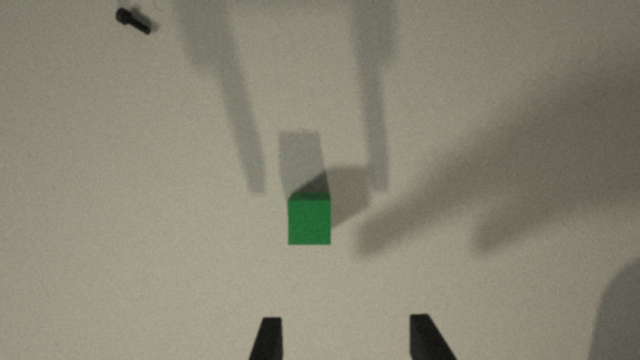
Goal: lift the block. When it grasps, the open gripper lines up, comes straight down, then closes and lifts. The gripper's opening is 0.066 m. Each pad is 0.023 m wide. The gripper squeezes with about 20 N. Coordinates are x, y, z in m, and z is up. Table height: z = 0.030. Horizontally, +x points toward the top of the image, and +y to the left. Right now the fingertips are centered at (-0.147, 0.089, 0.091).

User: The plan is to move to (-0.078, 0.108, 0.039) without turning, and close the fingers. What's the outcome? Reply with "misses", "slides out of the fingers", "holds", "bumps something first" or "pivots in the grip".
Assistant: holds

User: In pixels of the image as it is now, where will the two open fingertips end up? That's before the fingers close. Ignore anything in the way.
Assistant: (263, 191) and (362, 188)

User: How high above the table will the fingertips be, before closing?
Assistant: 0.009 m

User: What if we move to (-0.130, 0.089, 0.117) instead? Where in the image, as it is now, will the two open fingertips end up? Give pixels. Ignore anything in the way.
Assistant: (277, 333) and (427, 330)
